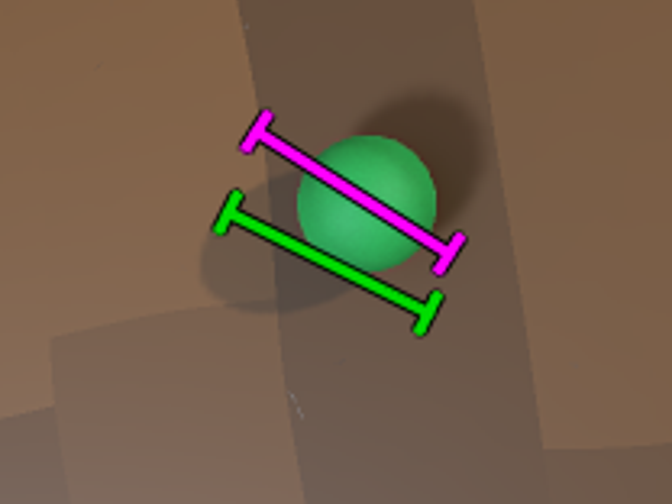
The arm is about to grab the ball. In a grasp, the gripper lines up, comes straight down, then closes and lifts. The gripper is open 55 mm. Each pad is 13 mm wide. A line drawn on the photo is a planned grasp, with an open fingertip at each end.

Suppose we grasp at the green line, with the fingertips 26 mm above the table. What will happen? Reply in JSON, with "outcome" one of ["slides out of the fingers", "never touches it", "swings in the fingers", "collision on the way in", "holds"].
{"outcome": "slides out of the fingers"}
